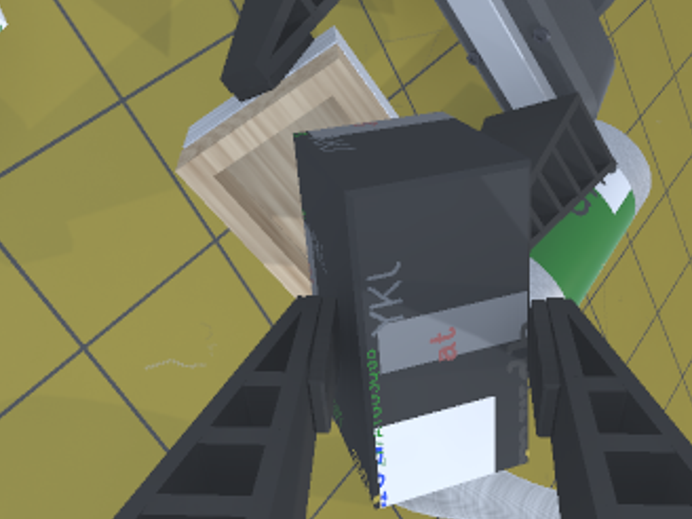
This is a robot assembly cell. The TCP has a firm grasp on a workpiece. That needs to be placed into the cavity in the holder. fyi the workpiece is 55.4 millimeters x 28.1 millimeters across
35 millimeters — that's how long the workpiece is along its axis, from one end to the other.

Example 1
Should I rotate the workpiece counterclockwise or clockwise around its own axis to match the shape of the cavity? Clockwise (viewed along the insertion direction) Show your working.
Across its leading end, its midline runs from (313, 273) to (441, 246)
Matched to the cavity, that would run from (326, 302) to (431, 216)
So it's rolled about 31° clockwise
=> Counterclockwise
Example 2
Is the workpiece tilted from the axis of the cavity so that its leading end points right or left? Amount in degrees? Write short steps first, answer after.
Leading end at (379, 259)
30 mm back along its center line: (437, 331)
If it were straight, that would be at (396, 361)
The difference has a component of 44.5 px right
At about 6.25 px/mm, that's 44.5 / 6.25 = 7.1 mm
Its back end leans asin(7.1 / 30) = 14° that way, so its leading end points left
=> 14° left
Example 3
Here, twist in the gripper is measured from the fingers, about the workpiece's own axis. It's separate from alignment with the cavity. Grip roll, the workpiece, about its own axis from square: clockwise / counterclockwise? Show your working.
Across its leading end, its midline runs from (313, 273) to (441, 246)
Square in the fingers, that would run from (313, 269) to (441, 249)
So it's rolled about 3° counterclockwise
=> Counterclockwise
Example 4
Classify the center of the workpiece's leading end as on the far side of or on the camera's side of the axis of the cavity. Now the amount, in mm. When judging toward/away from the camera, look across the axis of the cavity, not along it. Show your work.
Leading end at (379, 259), cavity at (354, 235)
Gap along the axis ≈ 13.8 mm
Pushed straight in, it lands at (373, 223)
Its miss has a component of 9.1 px towards the camera
Scale that way ≈ 4.04 px/mm
Offset = 9.1 / 4.04 = 2.3 mm
=> 2.3 mm to the camera's side
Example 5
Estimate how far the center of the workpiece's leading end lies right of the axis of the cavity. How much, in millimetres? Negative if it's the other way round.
4.3
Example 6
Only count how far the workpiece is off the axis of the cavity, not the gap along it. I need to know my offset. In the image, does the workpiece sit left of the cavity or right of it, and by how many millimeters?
Right of it, 4.3 mm
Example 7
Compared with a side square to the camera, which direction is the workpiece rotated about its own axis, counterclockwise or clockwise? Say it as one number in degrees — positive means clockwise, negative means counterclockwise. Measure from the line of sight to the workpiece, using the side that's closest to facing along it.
31
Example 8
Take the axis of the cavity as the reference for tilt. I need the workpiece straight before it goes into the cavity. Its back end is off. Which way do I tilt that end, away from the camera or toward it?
Away from the camera.
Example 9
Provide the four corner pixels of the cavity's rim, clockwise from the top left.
(213, 176), (332, 95), (477, 287), (372, 349)
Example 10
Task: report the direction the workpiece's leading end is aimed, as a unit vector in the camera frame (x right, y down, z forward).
[-0.33, -0.35, 0.88]
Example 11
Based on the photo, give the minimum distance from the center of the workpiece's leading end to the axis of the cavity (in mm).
4.9
